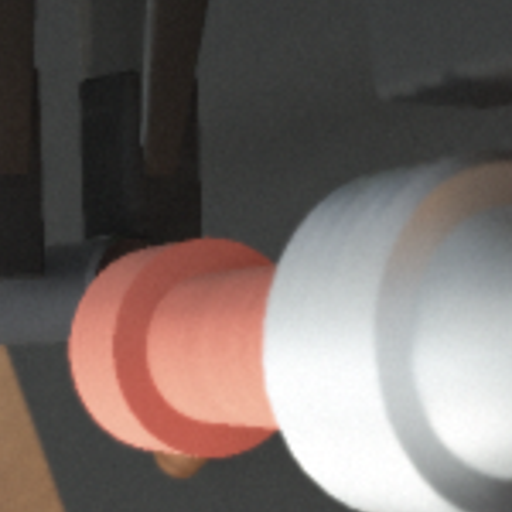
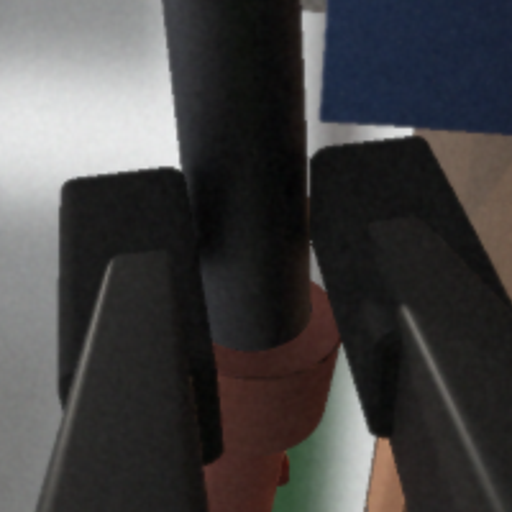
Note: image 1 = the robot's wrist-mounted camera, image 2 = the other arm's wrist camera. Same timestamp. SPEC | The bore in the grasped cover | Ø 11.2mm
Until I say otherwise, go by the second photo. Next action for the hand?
Tilt the grasped cover's tail end 10° right, pivoting on its leading end. Shift the grasped cover 1 mm right and 7 mm closer to the camera. Then slide it straight on.
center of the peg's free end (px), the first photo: [134, 284]
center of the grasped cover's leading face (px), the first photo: [164, 348]
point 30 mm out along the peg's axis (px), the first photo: [328, 260]
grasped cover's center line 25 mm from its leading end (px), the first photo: [288, 346]
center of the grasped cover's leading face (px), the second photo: [247, 312]
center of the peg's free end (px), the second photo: [254, 318]
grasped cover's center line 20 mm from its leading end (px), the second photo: [225, 446]
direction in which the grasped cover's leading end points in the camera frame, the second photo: [0.07, -0.87, -0.48]
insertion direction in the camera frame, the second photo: [-0.11, -0.87, -0.48]
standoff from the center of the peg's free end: 5 mm
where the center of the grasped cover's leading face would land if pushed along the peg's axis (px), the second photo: [244, 277]
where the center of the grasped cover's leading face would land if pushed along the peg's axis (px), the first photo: [138, 349]
